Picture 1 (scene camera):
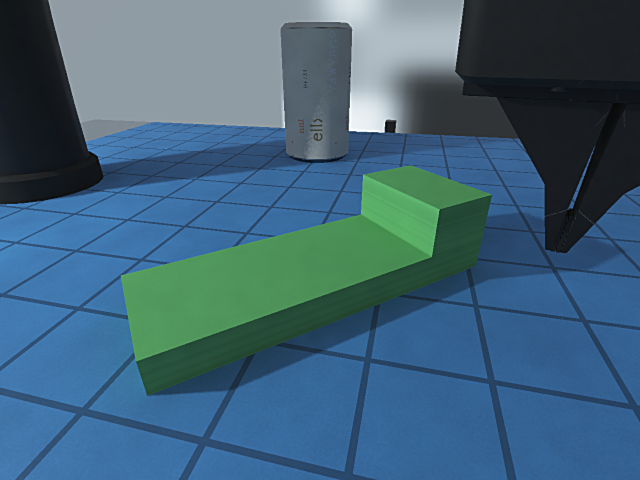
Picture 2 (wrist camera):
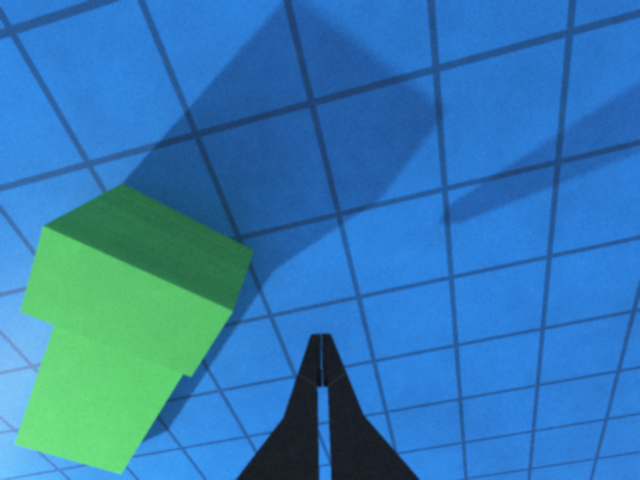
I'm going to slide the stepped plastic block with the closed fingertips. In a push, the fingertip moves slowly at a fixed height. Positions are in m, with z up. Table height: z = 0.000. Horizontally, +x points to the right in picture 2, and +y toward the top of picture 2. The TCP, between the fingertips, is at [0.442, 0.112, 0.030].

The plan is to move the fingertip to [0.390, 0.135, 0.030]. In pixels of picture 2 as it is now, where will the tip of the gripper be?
[173, 291]

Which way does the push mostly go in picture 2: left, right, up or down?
left

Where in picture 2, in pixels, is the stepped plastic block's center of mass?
[126, 344]

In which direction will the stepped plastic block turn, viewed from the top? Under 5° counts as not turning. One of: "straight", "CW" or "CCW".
CCW

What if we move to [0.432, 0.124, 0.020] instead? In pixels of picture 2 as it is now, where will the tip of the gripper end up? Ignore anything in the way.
[294, 298]

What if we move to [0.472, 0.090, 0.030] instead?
[392, 377]
